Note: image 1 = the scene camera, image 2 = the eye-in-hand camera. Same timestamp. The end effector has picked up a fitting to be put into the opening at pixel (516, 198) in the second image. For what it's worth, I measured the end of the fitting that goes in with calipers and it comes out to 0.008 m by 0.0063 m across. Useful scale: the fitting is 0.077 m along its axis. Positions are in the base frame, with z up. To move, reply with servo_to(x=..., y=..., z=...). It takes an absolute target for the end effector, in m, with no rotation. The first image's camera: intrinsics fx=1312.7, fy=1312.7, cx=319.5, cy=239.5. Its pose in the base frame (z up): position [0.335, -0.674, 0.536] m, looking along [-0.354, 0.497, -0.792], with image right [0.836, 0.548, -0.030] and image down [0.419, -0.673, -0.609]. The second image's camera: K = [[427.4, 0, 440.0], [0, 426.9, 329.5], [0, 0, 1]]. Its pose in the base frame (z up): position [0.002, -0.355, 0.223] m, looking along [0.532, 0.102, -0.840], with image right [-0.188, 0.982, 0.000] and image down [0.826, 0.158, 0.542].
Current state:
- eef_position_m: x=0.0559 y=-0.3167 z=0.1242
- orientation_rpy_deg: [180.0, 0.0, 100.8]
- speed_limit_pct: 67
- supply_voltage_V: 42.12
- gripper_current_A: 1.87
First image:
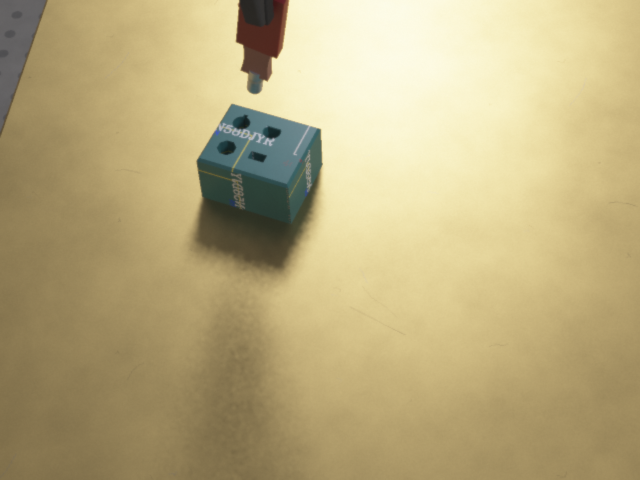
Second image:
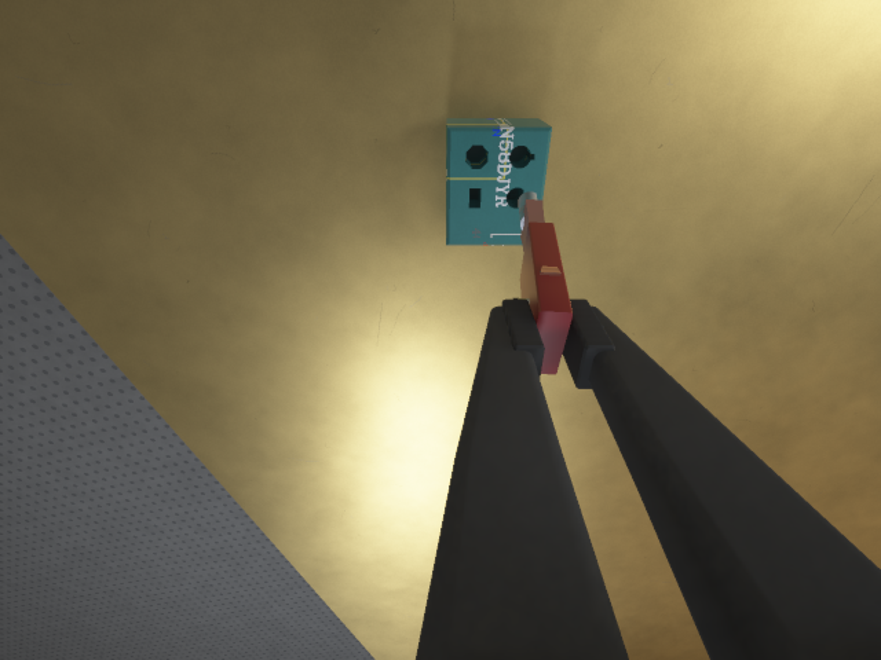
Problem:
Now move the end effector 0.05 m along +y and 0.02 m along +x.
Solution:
servo_to(x=0.0759, y=-0.2667, z=0.1242)

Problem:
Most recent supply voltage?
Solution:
42.12 V
